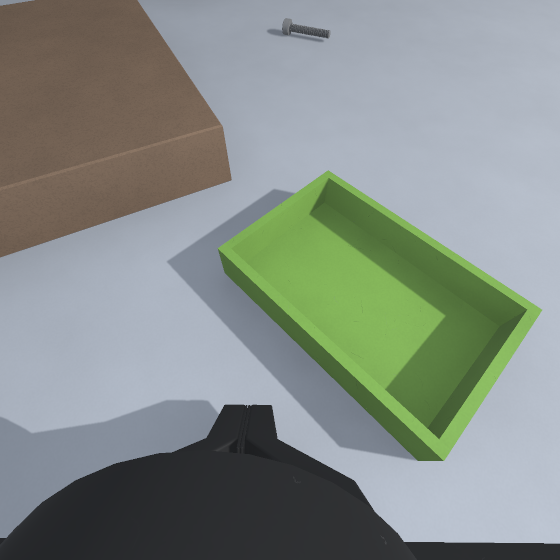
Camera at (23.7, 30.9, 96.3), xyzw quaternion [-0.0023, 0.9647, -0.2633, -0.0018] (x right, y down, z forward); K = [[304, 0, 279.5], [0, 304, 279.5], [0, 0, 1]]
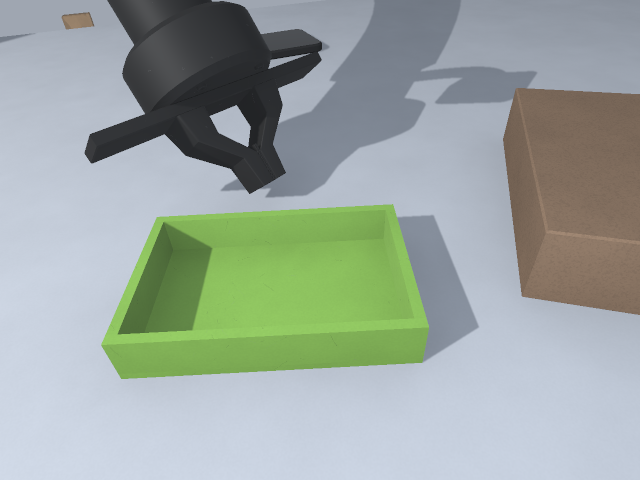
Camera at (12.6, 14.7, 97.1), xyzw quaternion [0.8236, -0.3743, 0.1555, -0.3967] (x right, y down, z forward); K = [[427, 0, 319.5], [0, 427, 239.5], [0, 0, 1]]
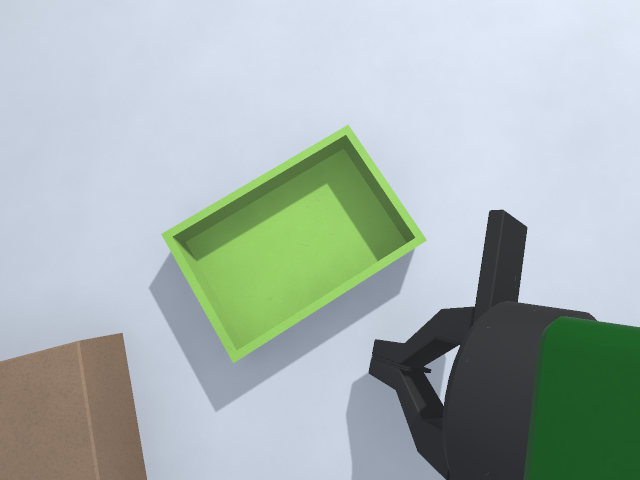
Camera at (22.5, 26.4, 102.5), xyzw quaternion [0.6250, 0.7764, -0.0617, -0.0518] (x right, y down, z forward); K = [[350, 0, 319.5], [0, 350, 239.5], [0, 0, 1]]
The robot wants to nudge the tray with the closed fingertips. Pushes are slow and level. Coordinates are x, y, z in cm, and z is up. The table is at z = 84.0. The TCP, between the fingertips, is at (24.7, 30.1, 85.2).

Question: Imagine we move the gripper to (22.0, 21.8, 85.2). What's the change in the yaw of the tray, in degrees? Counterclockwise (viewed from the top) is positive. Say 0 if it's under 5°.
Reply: -37

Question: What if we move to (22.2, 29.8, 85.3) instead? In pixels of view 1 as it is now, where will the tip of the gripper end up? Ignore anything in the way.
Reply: (324, 420)

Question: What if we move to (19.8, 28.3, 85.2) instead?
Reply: (387, 376)
